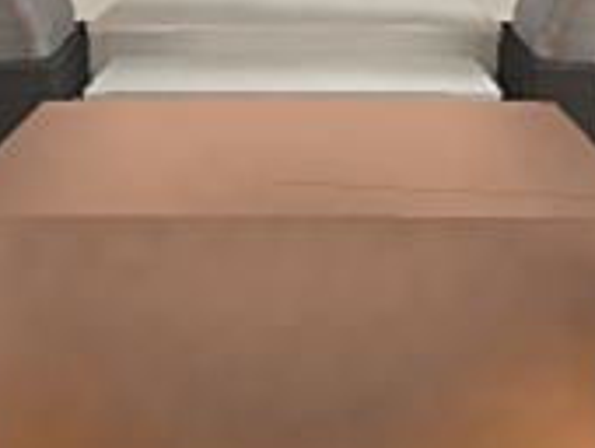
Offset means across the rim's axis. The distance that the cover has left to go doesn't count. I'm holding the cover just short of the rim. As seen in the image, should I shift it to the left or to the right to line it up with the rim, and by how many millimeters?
To the left, 0.6 mm
